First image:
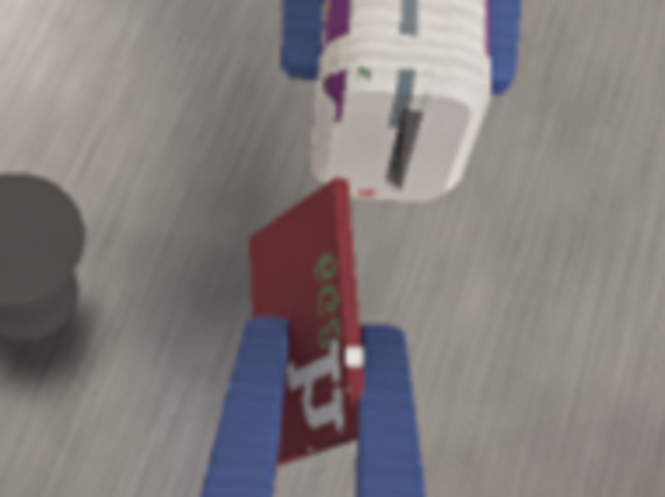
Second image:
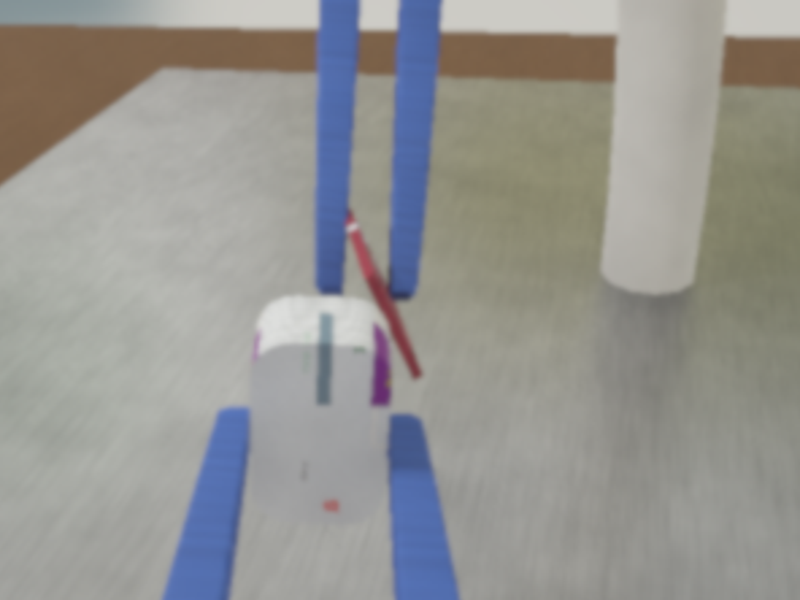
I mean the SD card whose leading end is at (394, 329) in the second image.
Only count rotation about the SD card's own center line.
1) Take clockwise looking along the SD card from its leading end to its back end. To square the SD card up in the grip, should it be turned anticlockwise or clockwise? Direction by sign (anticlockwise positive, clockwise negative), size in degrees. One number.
-29

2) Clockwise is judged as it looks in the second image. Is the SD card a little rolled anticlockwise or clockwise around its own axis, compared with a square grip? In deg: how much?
29° anticlockwise
